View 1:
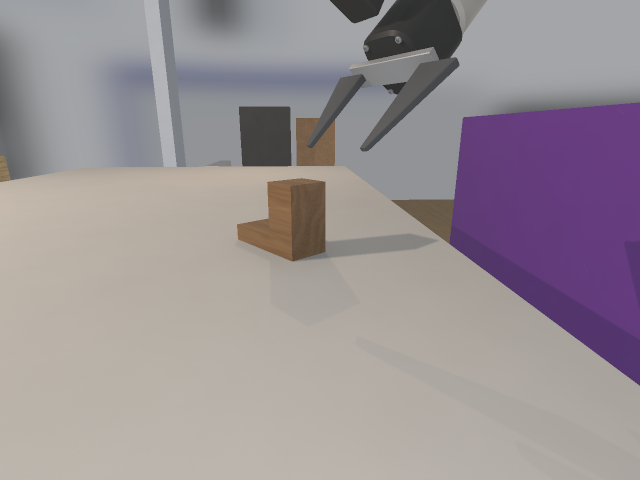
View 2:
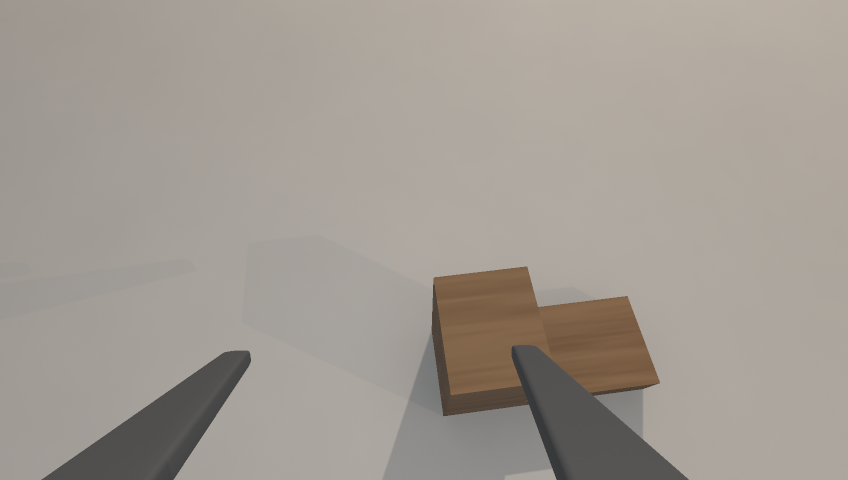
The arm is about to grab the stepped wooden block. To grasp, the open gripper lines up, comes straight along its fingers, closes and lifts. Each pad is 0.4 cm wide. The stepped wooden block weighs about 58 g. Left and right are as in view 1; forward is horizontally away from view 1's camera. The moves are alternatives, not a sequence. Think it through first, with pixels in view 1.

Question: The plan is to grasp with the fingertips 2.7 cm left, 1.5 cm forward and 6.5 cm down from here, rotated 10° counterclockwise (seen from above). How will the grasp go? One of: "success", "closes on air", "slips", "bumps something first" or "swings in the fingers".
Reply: Open fingertips: (277, 221) and (325, 233)
Their height above the table: 2.3 cm
Way in: clear.
The fingers overlap it by 2.8 cm from their tips.
Width at the pads: 3.1 cm
Once gripped, the pads press on it head-on.
Weight: about 58 g
Center of mass: (288, 223)
The pads can hold that.
Answer: success

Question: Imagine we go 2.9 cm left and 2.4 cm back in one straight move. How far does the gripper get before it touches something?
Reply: Path of the gripper's tip: (333, 148) to (292, 149)
Height above the table: 8.8 cm to 8.8 cm
Nothing is in the way.
Answer: All the way
